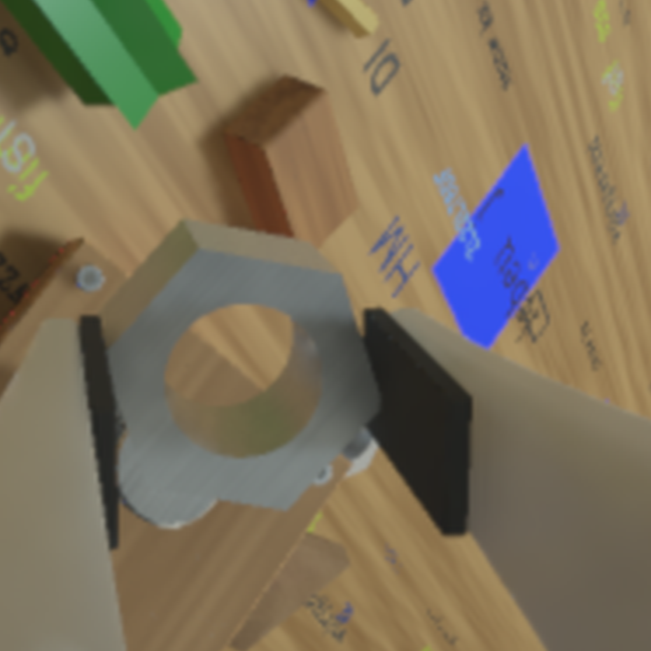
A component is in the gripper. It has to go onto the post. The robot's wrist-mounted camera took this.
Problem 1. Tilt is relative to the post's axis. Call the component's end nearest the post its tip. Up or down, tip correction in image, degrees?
Down 16.7°
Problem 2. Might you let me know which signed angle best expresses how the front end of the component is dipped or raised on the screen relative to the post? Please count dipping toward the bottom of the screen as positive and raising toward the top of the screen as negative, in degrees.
-16.7°
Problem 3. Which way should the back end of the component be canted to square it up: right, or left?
It should be canted right.
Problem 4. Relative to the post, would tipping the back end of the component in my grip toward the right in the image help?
Yes
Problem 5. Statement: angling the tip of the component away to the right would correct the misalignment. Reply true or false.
false
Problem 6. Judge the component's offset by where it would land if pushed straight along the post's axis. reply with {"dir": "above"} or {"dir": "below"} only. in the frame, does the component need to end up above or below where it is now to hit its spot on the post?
{"dir": "below"}
